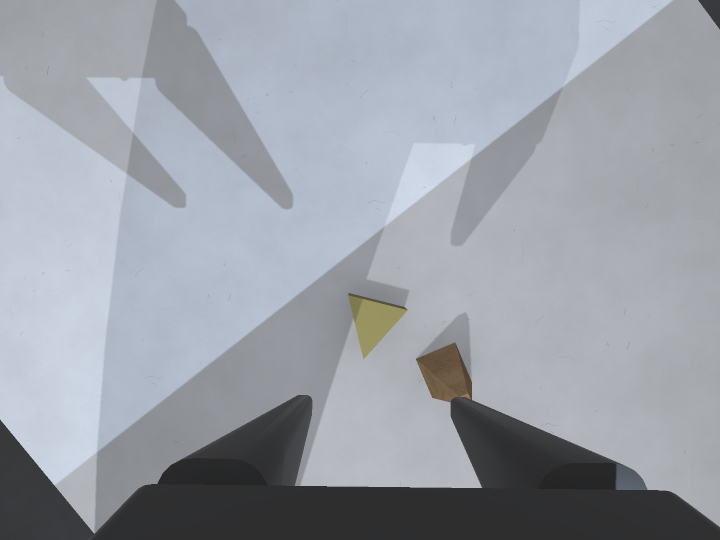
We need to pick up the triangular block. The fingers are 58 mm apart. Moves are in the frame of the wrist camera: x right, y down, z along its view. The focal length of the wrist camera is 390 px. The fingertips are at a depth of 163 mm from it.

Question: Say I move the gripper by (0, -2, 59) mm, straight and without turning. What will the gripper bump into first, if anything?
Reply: Nothing
